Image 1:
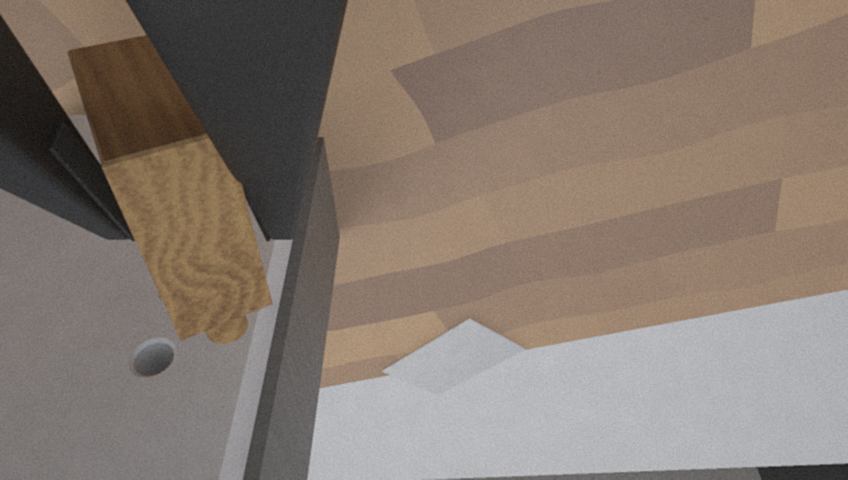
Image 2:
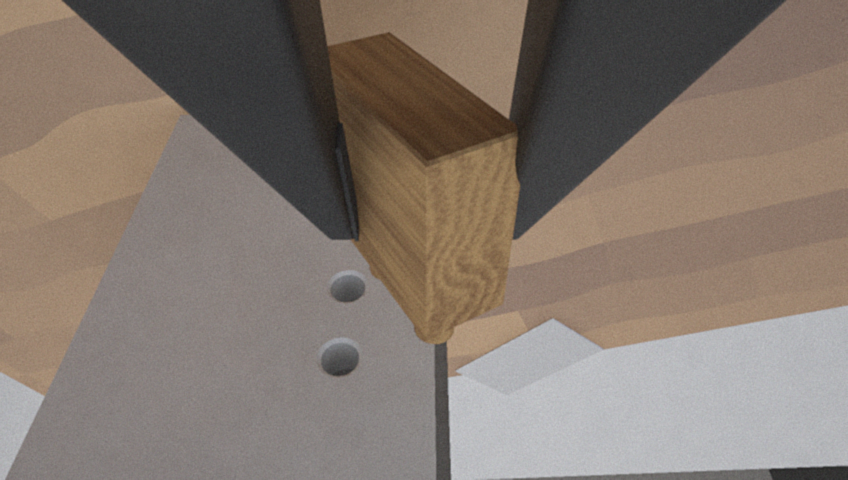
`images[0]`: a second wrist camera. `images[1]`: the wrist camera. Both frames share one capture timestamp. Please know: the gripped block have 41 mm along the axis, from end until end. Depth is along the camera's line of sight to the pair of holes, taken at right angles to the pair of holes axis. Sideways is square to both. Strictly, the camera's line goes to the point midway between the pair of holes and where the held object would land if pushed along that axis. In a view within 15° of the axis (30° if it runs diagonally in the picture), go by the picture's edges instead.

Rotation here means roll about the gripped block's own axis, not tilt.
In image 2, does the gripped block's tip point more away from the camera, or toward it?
Away
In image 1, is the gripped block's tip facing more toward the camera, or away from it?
Away
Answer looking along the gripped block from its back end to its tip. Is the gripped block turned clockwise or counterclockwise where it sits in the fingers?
Counterclockwise
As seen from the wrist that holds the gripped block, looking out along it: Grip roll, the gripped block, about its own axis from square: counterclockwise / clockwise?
Counterclockwise
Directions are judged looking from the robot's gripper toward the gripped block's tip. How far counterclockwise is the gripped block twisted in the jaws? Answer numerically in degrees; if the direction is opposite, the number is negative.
31
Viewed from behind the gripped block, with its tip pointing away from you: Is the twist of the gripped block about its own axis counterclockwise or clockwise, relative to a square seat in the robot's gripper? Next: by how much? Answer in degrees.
31 deg counterclockwise
